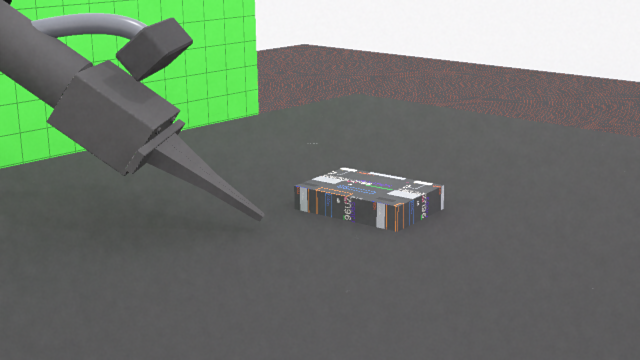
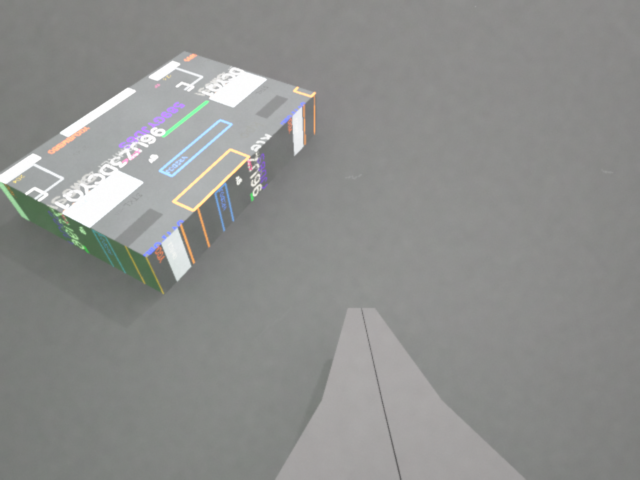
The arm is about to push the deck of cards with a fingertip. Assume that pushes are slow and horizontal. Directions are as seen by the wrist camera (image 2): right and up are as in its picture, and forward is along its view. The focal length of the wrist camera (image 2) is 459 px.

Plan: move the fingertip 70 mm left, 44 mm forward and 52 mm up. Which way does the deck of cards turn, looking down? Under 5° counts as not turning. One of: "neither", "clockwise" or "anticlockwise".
clockwise
